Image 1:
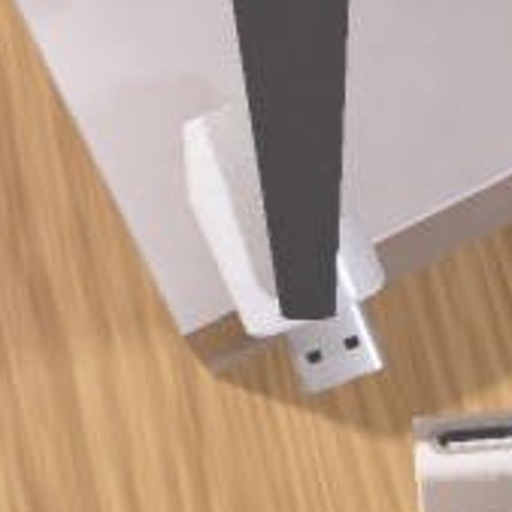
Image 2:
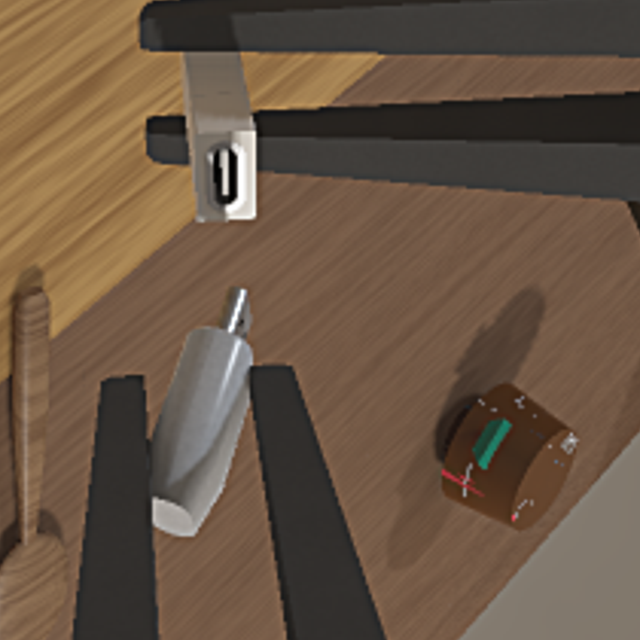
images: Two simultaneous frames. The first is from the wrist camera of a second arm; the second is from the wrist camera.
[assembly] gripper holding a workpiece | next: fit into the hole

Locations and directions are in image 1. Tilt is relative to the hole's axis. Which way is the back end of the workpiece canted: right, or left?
It's canted left.
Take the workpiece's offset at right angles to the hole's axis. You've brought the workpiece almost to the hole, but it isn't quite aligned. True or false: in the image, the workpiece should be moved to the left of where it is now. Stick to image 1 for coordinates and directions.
False
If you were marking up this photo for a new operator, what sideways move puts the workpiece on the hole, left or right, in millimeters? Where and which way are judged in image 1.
Right, 11.9 mm
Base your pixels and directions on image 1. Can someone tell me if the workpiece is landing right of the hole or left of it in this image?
It's landing left of it.
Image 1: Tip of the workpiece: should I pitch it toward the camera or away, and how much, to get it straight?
Away, 23°
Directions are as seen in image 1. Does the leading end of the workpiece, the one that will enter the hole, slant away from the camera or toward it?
toward
